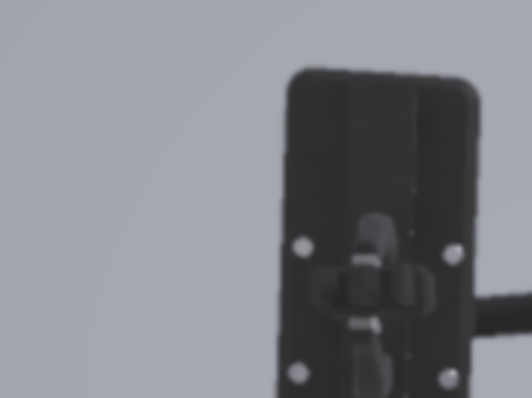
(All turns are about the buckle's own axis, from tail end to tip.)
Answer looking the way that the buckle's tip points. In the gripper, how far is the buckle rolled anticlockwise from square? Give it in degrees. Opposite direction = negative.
-4
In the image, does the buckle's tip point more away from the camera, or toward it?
Toward
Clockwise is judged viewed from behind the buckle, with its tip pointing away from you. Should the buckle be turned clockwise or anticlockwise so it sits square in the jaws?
Anticlockwise
